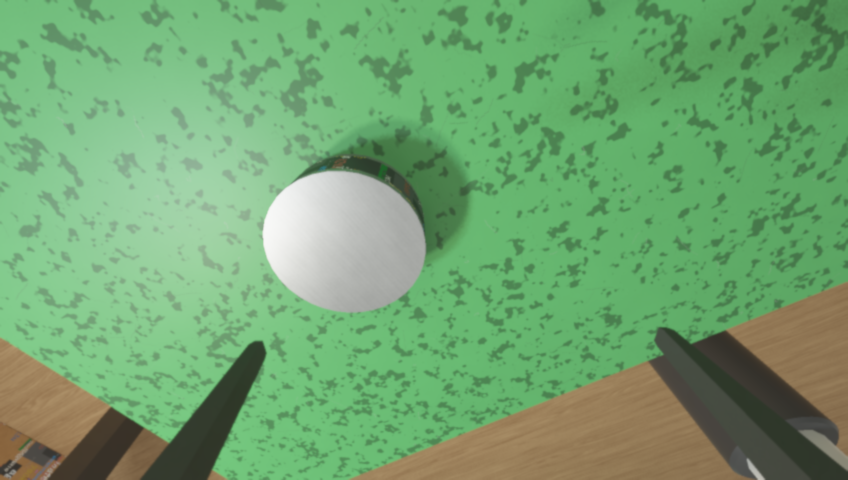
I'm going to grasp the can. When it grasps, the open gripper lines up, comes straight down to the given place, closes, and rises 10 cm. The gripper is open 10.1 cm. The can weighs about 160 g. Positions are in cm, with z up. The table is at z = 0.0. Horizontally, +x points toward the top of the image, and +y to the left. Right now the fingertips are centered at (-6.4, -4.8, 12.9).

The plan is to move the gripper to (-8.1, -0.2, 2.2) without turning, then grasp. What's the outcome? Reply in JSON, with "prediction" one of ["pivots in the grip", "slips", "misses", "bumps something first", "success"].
{"prediction": "success"}
